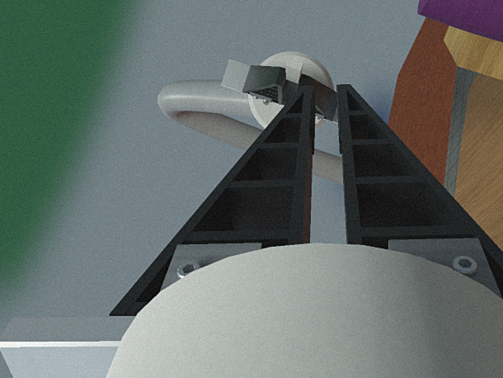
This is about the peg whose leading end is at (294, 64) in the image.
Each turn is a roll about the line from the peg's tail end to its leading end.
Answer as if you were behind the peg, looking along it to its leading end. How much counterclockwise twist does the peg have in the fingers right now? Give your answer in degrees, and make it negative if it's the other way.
+1.8

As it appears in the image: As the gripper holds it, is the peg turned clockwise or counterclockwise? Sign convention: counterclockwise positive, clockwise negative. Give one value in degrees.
-1.8
